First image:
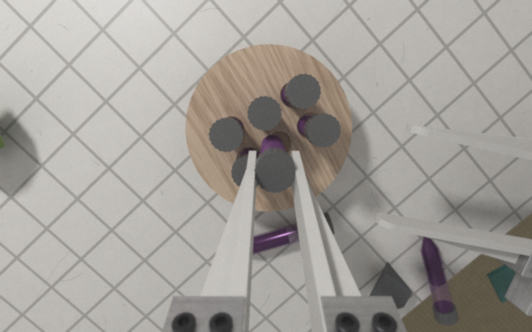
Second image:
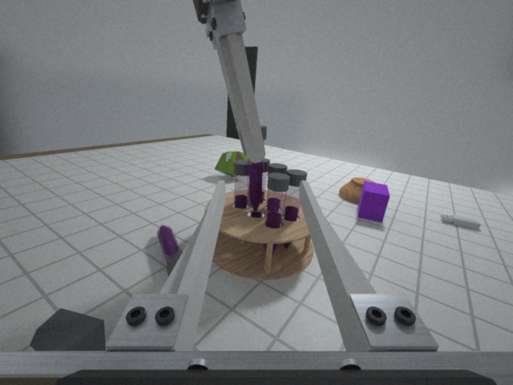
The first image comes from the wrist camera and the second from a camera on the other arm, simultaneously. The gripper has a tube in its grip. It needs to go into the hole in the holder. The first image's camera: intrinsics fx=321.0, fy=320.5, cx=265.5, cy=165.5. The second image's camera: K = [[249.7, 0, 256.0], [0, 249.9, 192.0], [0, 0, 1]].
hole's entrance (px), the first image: (279, 143)
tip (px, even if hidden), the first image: (271, 142)
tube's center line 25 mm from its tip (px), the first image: (272, 149)
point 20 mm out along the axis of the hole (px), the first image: (281, 146)
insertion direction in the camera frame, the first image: [-0.03, -0.17, 0.98]
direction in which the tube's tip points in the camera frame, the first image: [0.00, -0.23, 0.97]
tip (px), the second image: (255, 210)
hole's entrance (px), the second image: (256, 213)
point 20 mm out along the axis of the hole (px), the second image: (257, 193)
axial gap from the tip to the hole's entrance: 0.3 mm
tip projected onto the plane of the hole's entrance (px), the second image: (255, 211)
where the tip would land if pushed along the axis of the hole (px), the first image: (271, 142)
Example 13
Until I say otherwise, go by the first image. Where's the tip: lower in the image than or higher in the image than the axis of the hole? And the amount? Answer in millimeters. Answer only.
0.4 mm higher
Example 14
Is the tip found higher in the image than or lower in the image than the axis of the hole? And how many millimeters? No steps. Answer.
0.4 mm higher
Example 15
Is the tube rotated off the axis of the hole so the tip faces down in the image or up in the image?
up
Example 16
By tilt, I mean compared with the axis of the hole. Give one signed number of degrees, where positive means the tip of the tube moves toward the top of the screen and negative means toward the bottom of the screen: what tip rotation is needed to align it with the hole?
-3
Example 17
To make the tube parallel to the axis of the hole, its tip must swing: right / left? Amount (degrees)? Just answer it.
2 degrees left
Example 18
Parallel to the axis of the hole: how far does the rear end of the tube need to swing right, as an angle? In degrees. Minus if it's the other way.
2
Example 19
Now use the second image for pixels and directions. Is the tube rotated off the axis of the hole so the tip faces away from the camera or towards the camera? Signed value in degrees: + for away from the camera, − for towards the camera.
-1
